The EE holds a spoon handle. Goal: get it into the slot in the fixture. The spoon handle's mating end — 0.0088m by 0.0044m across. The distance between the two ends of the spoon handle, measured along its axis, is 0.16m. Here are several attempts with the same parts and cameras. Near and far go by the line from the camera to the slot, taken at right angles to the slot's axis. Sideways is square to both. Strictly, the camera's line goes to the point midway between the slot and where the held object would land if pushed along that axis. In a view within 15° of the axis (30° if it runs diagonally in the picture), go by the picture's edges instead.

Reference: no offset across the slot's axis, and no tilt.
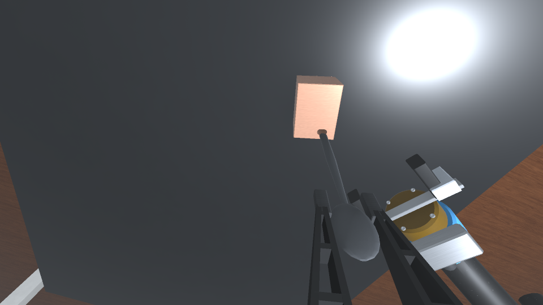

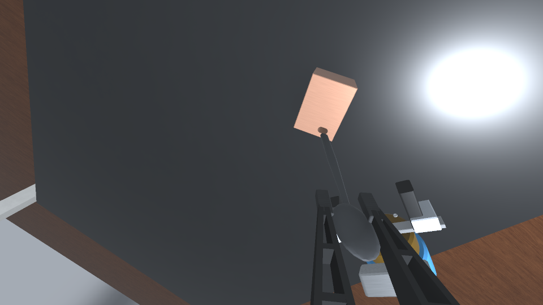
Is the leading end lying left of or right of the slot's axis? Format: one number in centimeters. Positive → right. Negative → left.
0.17
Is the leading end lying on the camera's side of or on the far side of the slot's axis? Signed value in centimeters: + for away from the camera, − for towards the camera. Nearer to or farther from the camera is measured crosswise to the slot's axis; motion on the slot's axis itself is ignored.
0.42
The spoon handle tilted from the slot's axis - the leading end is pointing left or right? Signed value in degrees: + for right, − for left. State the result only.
-11
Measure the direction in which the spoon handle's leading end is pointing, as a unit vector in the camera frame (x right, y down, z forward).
[0.08, -0.49, 0.87]

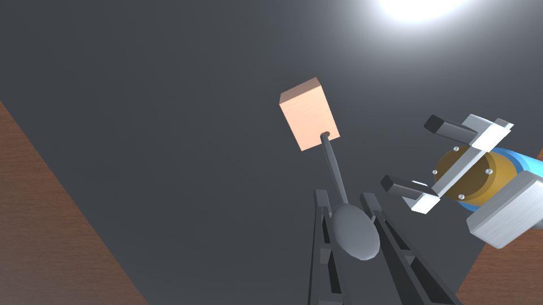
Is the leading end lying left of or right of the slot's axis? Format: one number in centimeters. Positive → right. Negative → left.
-0.20
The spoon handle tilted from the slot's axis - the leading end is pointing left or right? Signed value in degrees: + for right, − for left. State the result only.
0
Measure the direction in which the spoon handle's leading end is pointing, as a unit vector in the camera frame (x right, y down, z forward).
[0.09, -0.47, 0.88]

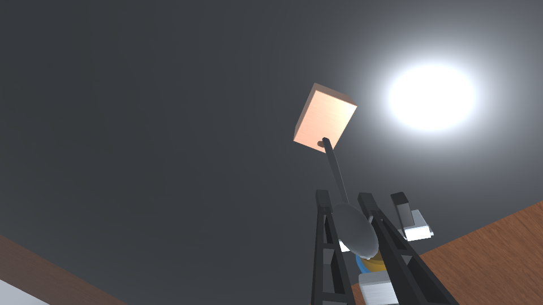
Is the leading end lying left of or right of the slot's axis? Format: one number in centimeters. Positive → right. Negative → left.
0.49
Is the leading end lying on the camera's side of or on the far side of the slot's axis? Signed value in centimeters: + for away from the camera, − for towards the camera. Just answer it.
-0.70
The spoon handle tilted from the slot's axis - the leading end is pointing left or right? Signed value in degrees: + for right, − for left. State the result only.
-3
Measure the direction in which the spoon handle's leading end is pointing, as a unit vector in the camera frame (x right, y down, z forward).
[0.11, -0.44, 0.89]

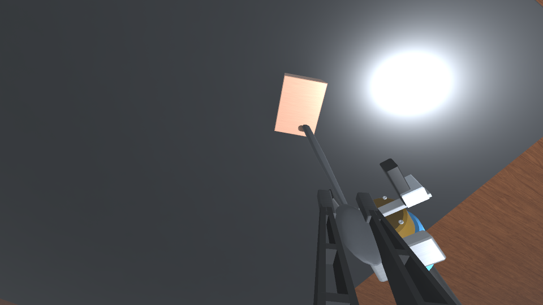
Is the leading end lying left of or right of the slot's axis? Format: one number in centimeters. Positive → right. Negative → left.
0.35
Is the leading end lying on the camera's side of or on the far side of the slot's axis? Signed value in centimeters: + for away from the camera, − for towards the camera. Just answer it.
-0.65
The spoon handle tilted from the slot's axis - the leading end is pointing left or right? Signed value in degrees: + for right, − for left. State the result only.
-6
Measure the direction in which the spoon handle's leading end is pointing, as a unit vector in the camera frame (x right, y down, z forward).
[-0.10, -0.57, 0.81]

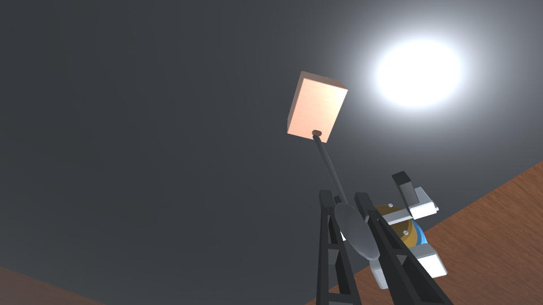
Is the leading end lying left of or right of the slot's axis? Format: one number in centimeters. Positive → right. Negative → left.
-0.23
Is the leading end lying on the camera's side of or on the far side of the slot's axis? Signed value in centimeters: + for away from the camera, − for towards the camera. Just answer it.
0.31
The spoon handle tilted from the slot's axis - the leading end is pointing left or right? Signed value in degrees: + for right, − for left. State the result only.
-4
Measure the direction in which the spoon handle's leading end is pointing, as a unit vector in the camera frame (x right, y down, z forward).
[0.01, -0.47, 0.88]

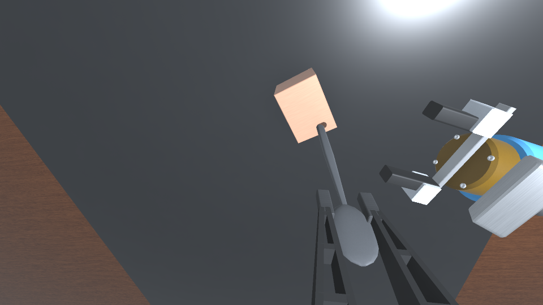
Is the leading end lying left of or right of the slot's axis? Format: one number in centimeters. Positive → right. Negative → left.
-0.20
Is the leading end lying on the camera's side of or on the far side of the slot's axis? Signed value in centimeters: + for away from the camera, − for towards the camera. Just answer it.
-0.16
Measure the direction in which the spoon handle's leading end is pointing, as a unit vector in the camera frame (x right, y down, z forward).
[0.04, -0.57, 0.82]
